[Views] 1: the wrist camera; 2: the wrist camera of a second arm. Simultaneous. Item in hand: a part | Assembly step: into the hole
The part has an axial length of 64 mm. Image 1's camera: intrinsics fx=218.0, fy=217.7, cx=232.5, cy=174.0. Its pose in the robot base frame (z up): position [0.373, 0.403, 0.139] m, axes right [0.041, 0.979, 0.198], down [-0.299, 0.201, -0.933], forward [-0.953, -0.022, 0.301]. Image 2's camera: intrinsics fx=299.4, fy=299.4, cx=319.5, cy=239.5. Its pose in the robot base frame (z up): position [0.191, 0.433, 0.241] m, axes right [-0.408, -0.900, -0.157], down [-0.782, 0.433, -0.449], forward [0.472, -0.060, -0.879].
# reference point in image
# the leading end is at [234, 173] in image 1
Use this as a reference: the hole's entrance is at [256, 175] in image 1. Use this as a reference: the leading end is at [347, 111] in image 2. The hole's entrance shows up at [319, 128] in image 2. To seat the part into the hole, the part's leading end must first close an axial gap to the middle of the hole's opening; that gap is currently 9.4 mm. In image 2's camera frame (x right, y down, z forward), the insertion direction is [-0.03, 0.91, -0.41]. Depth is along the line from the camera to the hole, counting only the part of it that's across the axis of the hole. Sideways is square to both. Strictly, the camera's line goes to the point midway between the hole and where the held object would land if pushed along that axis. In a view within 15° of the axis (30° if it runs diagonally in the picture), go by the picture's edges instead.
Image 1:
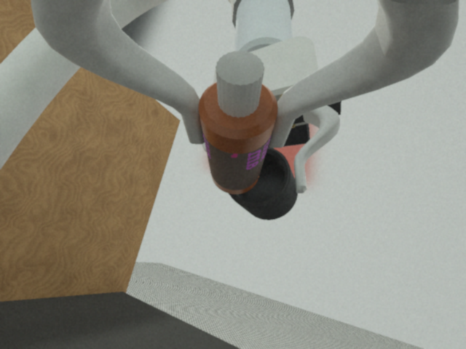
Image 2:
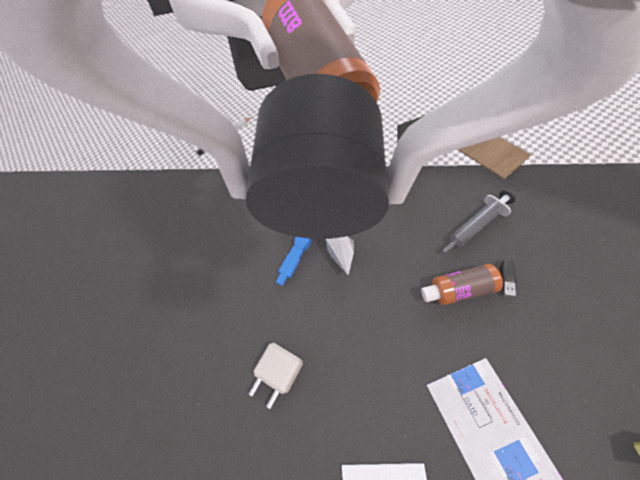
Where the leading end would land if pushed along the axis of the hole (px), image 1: [241, 179]

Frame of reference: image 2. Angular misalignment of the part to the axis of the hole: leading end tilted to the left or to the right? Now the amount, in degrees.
Right, 23 degrees

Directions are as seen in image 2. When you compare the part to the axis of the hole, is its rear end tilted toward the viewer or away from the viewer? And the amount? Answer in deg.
Toward, 1 degree
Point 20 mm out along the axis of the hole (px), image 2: [321, 82]
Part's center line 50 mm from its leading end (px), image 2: [293, 21]

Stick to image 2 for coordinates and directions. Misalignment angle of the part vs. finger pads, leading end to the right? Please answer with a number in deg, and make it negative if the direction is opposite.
0
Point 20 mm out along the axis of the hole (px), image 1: [243, 158]
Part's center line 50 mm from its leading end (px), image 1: [238, 106]

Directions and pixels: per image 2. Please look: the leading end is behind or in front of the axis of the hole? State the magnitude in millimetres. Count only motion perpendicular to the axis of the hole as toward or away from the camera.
Behind, 2 mm

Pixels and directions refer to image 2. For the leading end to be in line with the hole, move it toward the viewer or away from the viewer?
Toward
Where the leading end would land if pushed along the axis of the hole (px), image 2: [347, 134]
